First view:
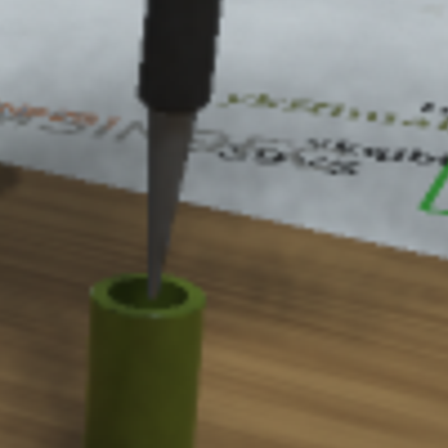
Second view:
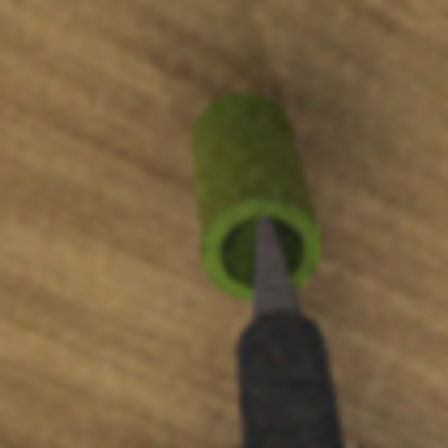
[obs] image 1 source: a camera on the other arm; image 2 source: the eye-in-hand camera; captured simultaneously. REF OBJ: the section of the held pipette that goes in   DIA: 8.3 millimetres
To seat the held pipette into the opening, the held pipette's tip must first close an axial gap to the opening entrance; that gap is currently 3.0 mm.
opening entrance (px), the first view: (147, 293)
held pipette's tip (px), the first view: (152, 295)
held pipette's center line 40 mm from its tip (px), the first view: (177, 66)
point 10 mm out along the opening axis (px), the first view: (151, 239)
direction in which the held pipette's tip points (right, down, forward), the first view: [-0.03, 0.88, 0.47]
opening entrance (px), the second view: (262, 252)
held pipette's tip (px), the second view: (264, 219)
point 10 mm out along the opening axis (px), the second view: (268, 288)
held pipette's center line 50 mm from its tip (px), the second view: (290, 423)
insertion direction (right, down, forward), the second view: [-0.14, -0.53, 0.84]
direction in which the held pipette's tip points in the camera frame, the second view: [-0.10, -0.48, 0.87]
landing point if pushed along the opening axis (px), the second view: (262, 210)
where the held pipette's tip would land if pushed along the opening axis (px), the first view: (151, 311)
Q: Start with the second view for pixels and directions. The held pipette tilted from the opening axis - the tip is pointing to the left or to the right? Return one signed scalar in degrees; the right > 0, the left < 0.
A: 1.5
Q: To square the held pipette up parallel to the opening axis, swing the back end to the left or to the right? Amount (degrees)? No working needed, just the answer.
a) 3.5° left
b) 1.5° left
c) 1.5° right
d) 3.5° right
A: c
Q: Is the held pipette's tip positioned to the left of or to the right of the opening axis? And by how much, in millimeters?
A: right, 1.2 mm
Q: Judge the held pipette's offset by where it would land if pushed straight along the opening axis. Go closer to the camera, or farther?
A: Farther.
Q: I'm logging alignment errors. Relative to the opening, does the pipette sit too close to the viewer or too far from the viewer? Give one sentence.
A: It sits too close to the viewer.
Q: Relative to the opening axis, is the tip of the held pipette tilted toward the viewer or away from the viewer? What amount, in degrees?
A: away, 3.2°
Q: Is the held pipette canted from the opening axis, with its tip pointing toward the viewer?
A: no
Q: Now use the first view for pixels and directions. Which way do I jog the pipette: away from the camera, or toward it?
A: away
